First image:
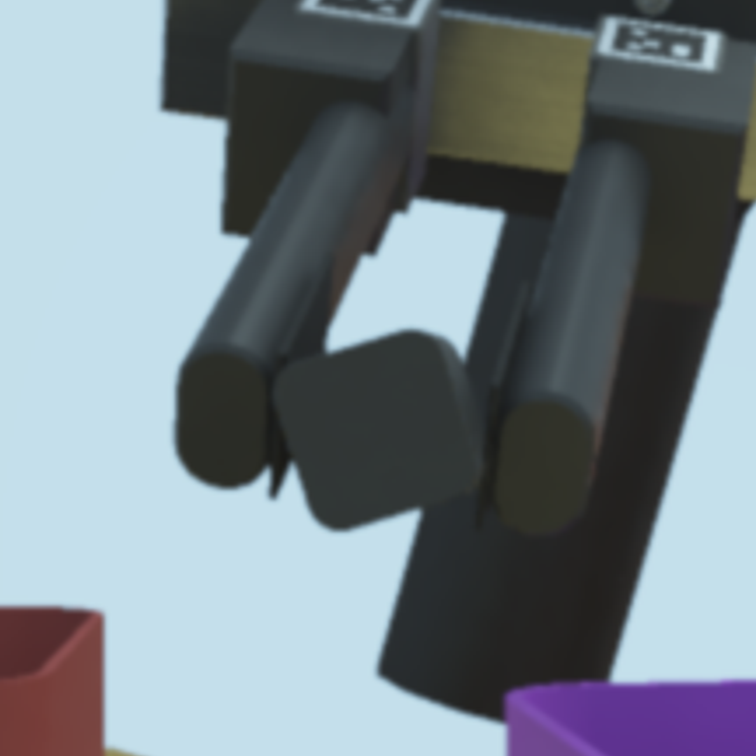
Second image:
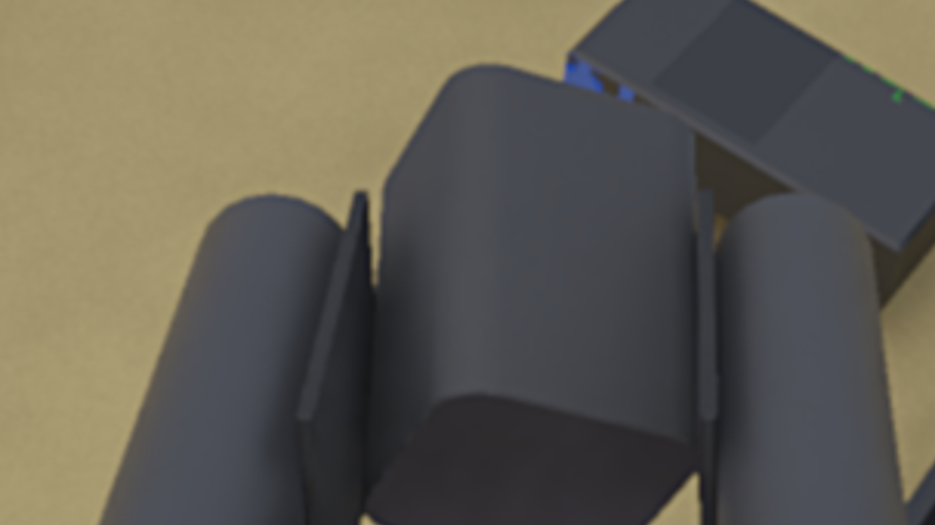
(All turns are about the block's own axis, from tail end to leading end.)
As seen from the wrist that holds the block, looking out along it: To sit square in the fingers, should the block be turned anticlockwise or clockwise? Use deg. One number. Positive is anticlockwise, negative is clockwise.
26

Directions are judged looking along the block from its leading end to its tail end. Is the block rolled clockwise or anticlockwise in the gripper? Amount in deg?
anticlockwise, 26 degrees

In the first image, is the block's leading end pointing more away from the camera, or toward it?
toward
